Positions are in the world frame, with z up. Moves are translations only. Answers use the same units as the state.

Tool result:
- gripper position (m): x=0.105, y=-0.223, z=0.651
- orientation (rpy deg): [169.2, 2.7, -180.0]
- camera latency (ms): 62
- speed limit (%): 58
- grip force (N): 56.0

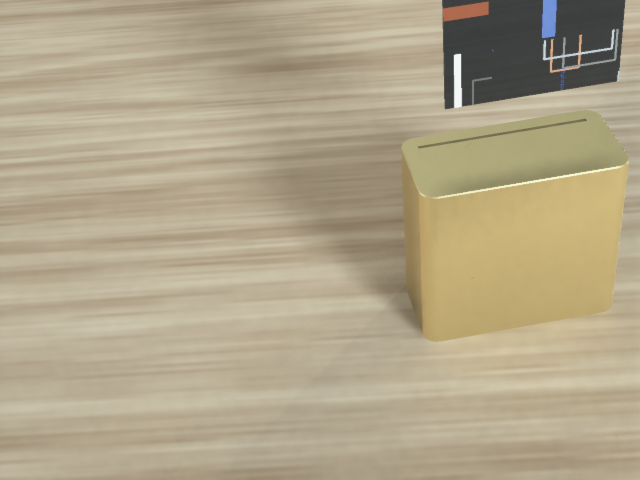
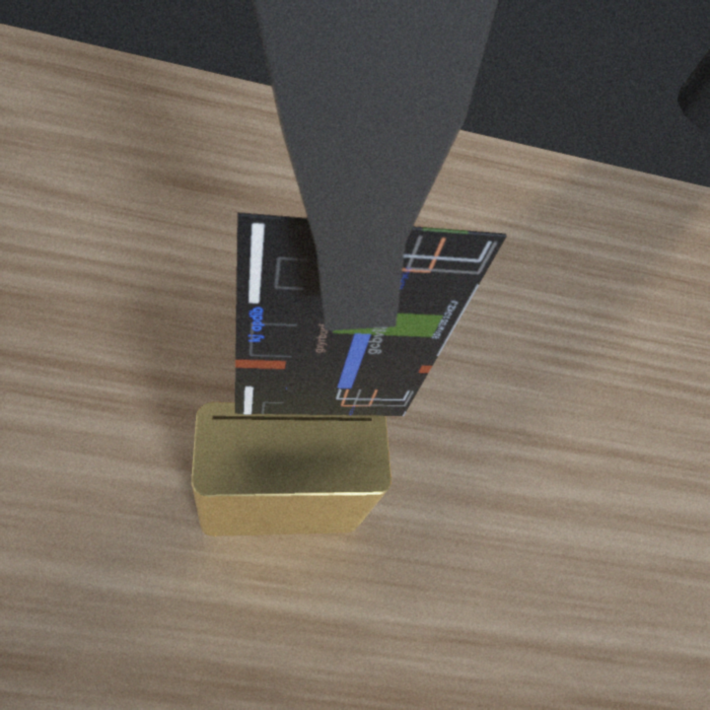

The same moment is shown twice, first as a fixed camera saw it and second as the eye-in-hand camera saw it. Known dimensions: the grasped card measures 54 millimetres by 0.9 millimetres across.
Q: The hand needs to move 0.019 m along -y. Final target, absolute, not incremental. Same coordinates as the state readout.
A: x=0.105, y=-0.242, z=0.651

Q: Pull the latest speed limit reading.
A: 58%
